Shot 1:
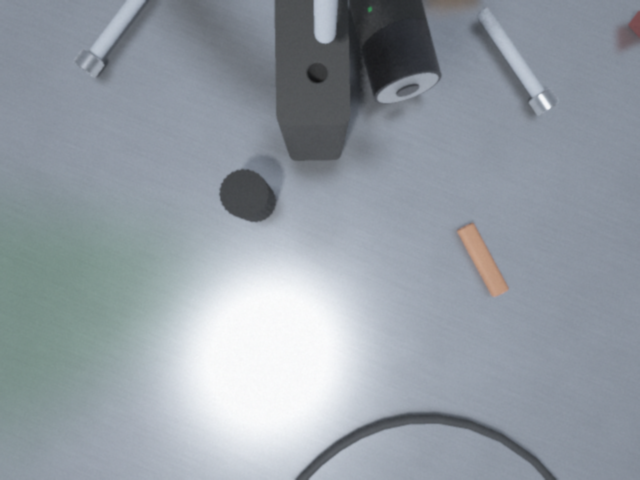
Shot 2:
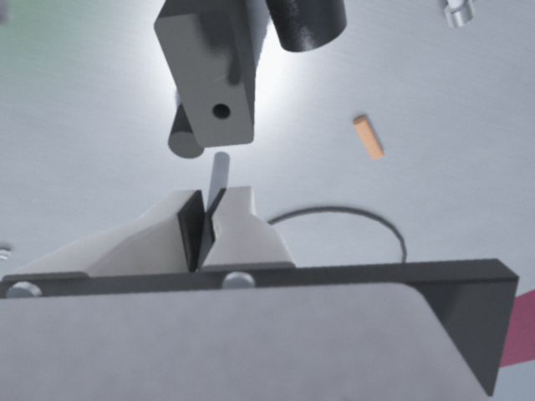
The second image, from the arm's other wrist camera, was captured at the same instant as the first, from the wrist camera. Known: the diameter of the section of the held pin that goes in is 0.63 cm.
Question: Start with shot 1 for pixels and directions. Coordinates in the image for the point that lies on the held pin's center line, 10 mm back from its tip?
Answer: x=325, y=14

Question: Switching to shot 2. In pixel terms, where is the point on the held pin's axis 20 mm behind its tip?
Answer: x=217, y=196

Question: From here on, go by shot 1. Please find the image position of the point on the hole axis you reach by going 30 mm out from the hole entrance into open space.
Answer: x=316, y=25

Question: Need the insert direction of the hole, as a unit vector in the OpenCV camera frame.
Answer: [0.00, 0.02, 1.00]

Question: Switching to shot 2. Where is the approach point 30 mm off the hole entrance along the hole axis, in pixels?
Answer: x=214, y=160

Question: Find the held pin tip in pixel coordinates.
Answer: x=222, y=156

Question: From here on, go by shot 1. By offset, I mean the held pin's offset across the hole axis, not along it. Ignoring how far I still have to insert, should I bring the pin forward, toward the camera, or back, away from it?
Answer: I should bring it back.

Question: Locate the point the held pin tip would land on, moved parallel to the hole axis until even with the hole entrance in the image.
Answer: x=324, y=75

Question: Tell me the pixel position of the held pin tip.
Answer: x=325, y=34

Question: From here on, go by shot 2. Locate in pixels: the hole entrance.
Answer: x=221, y=111

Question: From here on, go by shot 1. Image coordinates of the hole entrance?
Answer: x=317, y=72

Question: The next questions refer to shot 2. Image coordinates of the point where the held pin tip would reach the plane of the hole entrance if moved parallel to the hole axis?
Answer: x=227, y=113
